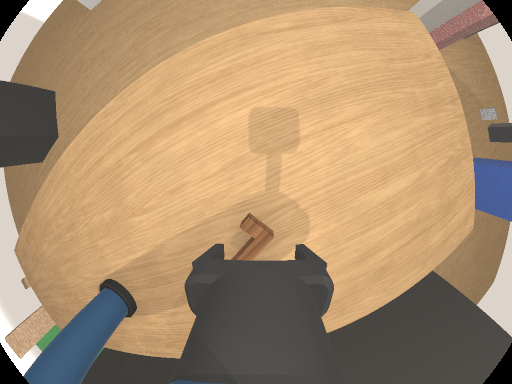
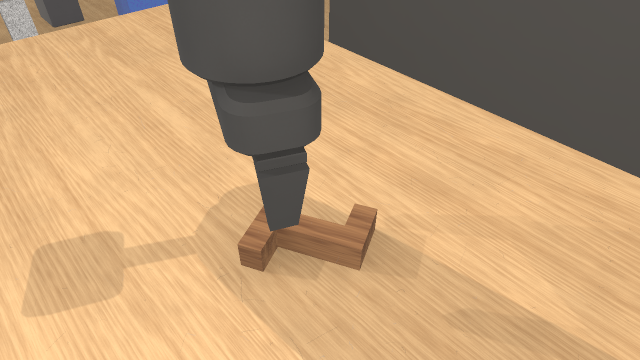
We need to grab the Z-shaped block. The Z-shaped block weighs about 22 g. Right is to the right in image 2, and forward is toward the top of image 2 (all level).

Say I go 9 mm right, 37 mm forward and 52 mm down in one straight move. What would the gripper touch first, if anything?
The Z-shaped block
